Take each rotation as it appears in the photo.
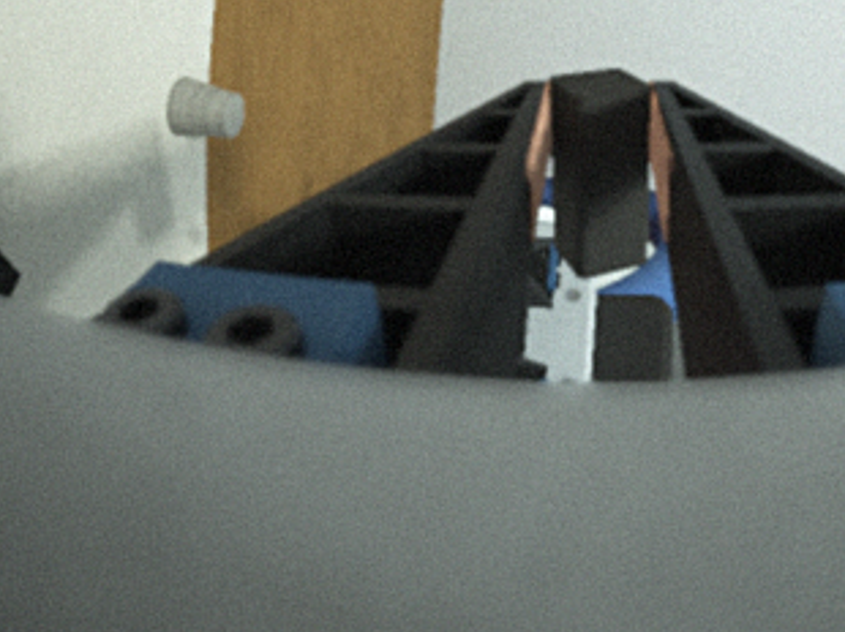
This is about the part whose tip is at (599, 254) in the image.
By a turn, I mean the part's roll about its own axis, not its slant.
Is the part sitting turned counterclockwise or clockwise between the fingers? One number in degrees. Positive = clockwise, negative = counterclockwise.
-24
